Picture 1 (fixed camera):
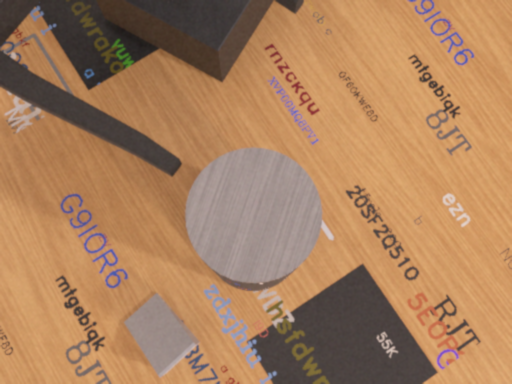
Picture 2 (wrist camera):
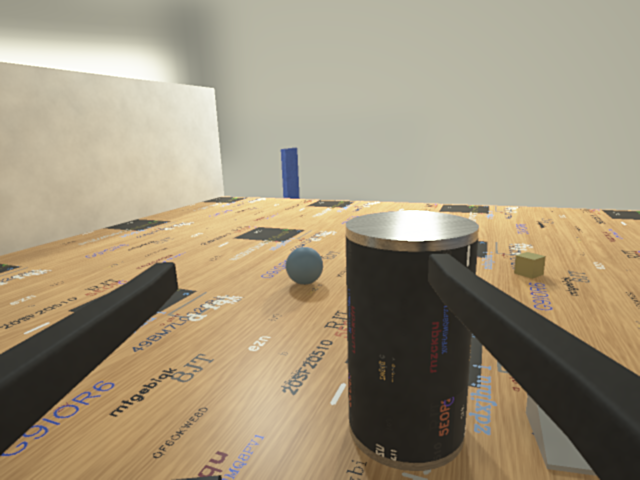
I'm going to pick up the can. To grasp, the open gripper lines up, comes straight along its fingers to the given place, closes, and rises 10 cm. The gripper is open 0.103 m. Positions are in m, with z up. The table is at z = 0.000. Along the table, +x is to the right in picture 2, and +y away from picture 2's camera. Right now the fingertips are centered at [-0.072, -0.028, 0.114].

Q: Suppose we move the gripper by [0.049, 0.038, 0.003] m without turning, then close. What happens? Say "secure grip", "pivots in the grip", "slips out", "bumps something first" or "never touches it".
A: secure grip

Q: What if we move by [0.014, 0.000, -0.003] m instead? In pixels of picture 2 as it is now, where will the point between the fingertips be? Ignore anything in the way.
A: [337, 278]

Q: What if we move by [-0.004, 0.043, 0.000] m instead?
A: [298, 244]

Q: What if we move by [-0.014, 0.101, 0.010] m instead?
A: [286, 206]

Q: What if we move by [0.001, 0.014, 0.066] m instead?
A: [298, 106]
